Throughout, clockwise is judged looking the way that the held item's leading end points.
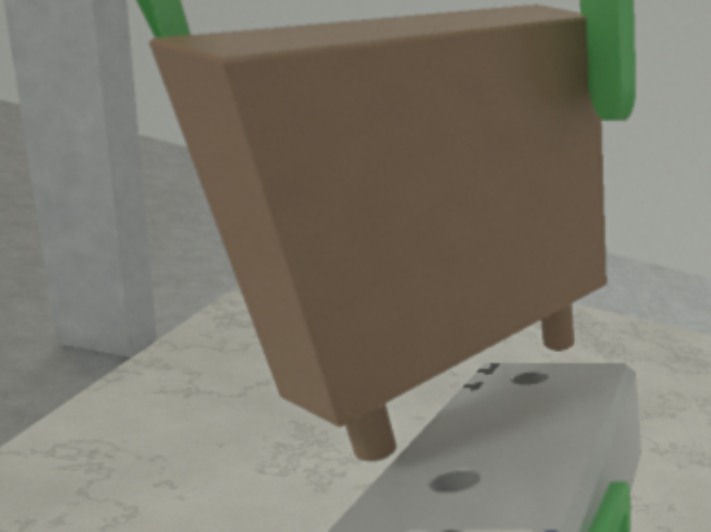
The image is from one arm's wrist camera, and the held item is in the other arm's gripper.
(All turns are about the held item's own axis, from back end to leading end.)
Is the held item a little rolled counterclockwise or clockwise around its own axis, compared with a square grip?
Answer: counterclockwise
